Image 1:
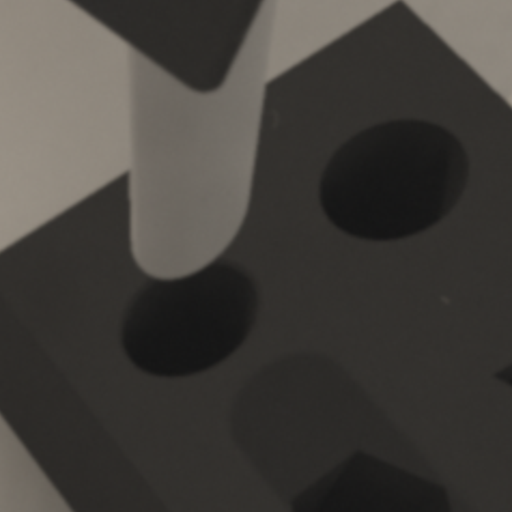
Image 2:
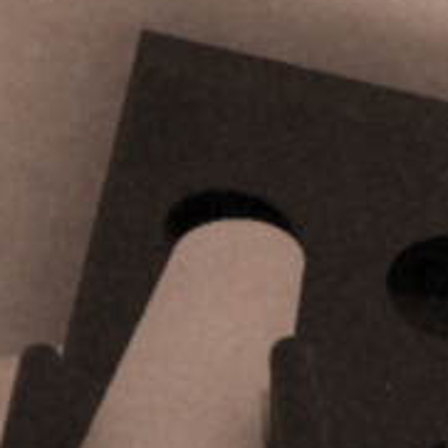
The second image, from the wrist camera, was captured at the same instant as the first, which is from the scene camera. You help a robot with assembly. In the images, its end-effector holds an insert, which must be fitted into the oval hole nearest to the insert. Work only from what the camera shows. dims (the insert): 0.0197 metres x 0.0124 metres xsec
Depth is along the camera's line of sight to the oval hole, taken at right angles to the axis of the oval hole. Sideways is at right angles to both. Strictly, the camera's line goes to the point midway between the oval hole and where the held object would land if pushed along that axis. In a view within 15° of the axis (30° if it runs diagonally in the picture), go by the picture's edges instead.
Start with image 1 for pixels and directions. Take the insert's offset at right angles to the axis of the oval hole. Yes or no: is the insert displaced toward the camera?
No
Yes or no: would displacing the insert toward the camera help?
Yes
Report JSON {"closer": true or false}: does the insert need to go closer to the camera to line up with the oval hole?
{"closer": true}
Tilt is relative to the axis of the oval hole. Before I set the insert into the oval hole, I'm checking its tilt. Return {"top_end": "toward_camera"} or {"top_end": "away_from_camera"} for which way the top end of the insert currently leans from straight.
{"top_end": "toward_camera"}
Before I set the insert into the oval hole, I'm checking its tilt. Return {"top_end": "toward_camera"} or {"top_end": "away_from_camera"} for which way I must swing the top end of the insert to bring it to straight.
{"top_end": "away_from_camera"}
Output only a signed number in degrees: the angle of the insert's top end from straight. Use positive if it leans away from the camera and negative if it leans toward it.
-8
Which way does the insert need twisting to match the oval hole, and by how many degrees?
Clockwise, 16°
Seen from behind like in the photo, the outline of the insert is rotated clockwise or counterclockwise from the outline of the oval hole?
counterclockwise
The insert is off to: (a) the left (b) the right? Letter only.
a
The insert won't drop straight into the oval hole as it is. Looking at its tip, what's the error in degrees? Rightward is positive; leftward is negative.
+5°
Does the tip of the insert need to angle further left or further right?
Further left
